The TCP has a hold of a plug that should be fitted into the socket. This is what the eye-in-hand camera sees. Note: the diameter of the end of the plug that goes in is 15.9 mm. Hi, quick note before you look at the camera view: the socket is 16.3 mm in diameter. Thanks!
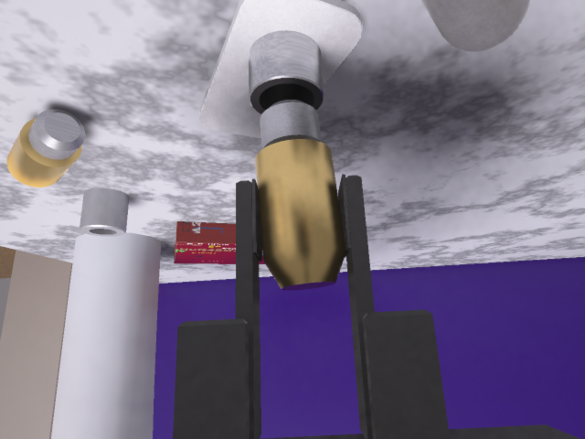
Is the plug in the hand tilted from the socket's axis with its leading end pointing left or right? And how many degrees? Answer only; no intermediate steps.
Left, 4 degrees
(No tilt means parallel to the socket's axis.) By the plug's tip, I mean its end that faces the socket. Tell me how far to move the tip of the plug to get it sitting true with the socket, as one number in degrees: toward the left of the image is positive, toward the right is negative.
-4°
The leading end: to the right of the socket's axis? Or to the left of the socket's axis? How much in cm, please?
Right, 0.02 cm
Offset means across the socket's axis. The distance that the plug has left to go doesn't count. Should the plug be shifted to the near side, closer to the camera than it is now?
No
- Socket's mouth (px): (286, 100)
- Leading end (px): (288, 111)
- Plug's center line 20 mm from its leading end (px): (295, 178)
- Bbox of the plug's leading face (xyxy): [267, 99, 308, 122]
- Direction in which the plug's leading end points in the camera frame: [-0.11, -0.95, 0.29]
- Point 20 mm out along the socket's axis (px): (289, 163)
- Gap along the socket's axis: 0.70 cm
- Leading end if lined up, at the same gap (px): (287, 121)
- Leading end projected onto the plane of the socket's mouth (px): (287, 89)
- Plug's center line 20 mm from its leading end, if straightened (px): (290, 179)
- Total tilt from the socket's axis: 4 degrees
